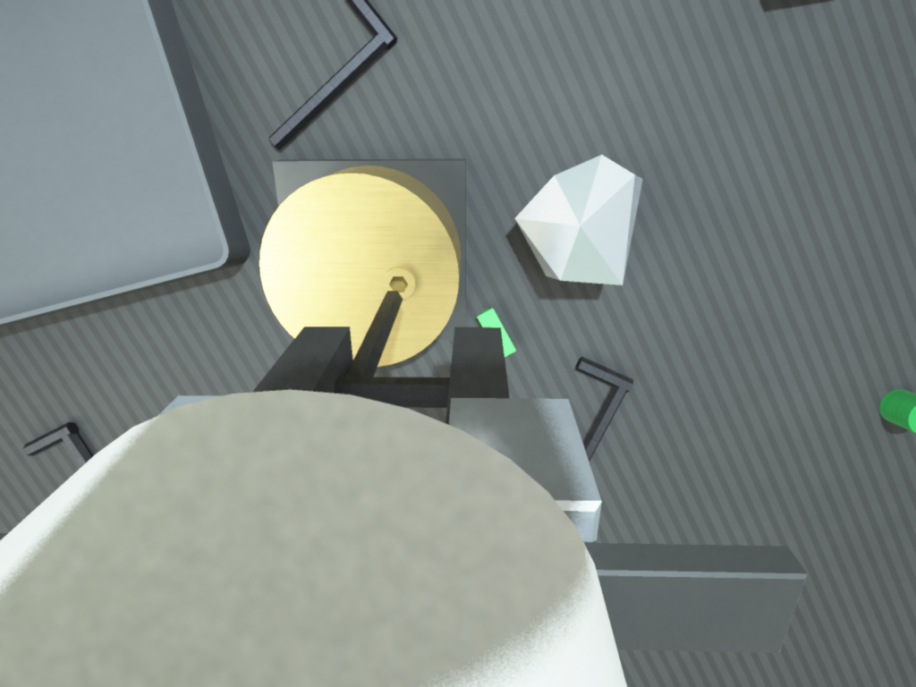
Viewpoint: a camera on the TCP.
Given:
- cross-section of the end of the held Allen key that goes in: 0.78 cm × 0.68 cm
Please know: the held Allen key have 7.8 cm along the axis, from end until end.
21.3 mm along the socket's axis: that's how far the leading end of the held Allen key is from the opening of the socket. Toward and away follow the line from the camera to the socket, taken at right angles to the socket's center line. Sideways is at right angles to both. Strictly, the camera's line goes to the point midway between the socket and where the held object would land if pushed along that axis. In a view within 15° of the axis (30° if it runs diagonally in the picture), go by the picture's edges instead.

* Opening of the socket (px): (398, 284)
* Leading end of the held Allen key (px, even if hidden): (393, 298)
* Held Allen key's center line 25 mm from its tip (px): (382, 322)
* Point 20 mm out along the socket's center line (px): (391, 299)
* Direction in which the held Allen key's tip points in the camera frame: [0.03, -0.40, 0.91]
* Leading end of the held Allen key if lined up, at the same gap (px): (391, 300)
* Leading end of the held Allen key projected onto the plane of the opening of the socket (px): (400, 282)

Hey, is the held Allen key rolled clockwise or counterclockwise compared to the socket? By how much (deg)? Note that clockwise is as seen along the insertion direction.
0°

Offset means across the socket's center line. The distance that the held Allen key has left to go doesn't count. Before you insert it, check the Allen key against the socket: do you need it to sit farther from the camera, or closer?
Farther

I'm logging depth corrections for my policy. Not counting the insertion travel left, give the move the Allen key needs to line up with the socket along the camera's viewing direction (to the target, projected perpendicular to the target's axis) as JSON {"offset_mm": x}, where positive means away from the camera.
{"offset_mm": 1}
